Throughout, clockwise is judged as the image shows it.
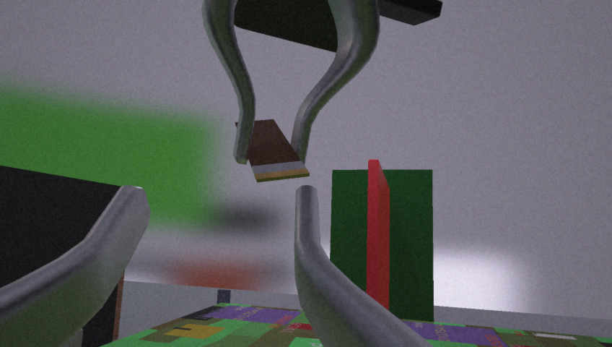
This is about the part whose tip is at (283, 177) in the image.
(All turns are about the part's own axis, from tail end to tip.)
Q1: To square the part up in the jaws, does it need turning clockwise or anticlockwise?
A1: clockwise
